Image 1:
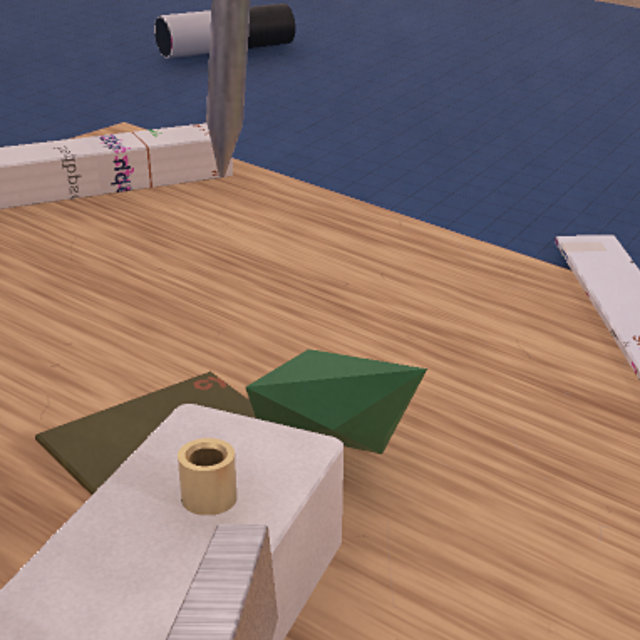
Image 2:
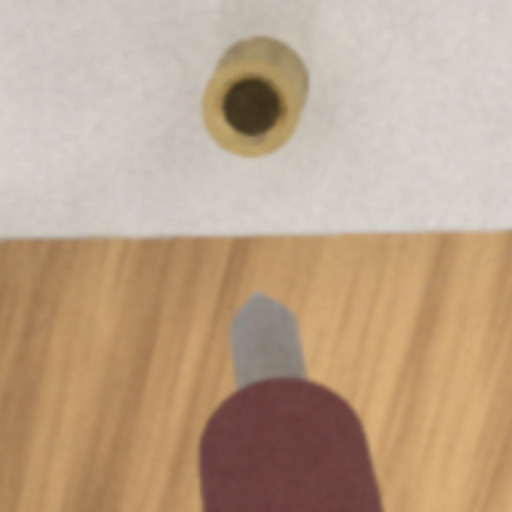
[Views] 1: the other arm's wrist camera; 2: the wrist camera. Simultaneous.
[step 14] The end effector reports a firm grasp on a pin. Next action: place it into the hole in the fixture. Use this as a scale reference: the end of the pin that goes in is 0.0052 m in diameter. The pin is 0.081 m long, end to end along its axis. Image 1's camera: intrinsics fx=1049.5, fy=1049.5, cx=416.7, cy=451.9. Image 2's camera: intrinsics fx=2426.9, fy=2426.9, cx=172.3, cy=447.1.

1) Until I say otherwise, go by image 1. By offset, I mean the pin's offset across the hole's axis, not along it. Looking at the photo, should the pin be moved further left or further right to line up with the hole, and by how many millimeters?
Further left, 4.9 mm
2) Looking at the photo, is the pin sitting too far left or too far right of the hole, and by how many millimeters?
Too far right, 4.9 mm
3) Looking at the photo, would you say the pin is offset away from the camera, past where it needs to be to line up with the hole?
Yes
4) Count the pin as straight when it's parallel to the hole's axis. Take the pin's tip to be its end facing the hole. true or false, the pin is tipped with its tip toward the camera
true
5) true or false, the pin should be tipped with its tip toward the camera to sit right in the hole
false
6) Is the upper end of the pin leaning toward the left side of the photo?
No
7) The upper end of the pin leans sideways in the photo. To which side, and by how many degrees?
Right, 6°
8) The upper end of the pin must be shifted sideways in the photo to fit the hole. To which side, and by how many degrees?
Left, 6°
